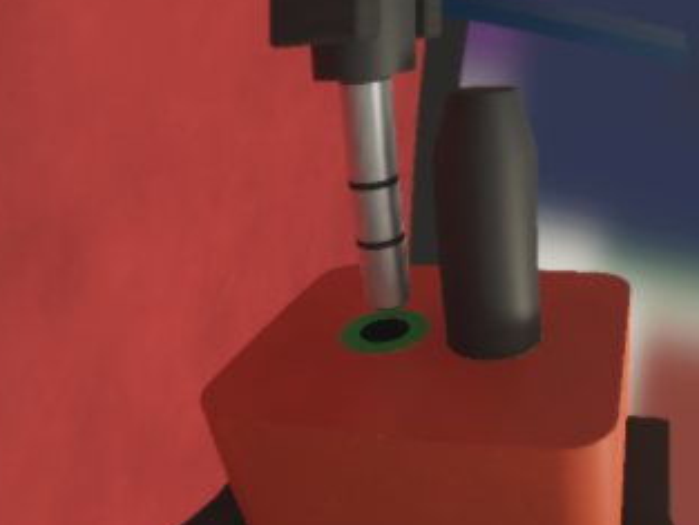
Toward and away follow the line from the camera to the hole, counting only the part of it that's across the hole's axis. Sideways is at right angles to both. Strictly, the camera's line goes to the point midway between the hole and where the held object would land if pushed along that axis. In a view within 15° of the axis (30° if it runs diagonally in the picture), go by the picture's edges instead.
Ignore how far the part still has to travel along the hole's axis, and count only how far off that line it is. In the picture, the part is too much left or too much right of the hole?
Too much right
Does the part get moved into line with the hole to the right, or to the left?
left
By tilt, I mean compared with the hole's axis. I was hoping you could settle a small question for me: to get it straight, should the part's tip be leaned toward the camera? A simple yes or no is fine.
Yes
